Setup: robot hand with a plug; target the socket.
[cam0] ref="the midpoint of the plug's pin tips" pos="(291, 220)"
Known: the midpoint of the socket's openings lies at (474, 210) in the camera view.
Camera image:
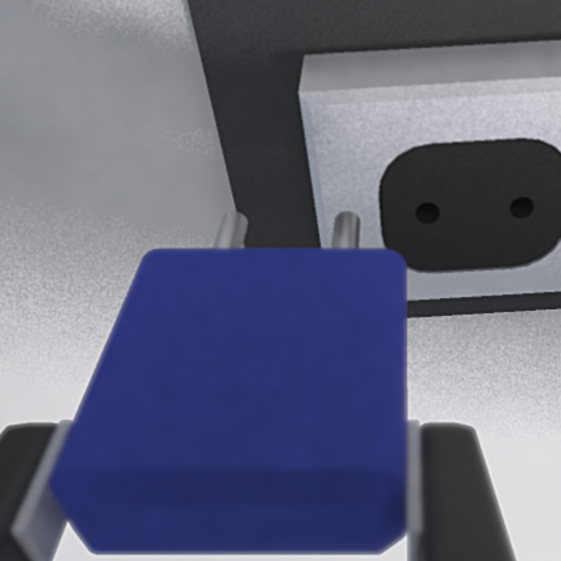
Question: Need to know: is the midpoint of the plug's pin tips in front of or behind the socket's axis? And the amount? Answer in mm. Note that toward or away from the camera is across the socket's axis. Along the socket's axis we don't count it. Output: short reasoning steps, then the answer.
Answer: Tip at (291, 220), socket at (474, 210)
Gap along the axis ≈ 19.7 mm
Pushed straight in, it lands at (298, 162)
Its miss has a component of 57.1 px toward the viewer
Scale that way ≈ 4.49 px/mm
Offset = 57.1 / 4.49 = 12.7 mm
Final answer: 12.7 mm in front
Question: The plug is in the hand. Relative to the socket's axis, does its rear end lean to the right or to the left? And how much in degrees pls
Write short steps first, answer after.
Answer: Tip at (291, 220)
50 mm back along its center line: (243, 463)
If it were straight, that would be at (260, 456)
The difference has a component of 19.1 px to the left
At about 8.47 px/mm, that's 19.1 / 8.47 = 2.3 mm
Its rear end leans asin(2.3 / 50) = 3° that way, so its tip points to the right
Final answer: 3° left
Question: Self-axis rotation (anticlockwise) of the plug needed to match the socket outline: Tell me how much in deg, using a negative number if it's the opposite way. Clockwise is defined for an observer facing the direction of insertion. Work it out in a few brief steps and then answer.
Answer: Across its tip, its midline runs from (222, 220) to (360, 220)
Matched to the socket, that would run from (223, 222) to (359, 218)
So it's rolled about 2° clockwise
Final answer: 2
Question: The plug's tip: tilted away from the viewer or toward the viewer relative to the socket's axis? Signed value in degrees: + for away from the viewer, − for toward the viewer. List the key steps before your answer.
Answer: If it were straight, the plug would be seen about 34° from end-on
It's seen about 36° from end-on
Its rear end leans 36 - 34 = 2° away from the viewer, so its tip points toward the viewer
Final answer: -2
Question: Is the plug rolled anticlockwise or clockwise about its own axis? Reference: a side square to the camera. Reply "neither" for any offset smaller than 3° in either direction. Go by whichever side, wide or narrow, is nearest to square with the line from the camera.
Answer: anticlockwise
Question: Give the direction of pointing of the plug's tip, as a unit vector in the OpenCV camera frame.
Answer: [0.00, -0.69, 0.72]
